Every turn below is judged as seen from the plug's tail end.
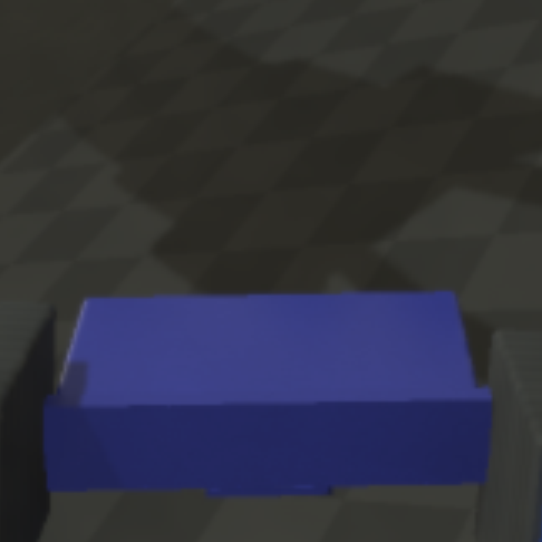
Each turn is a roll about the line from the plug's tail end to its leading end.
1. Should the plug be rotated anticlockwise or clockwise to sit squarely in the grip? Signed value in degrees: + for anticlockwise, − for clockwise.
-4
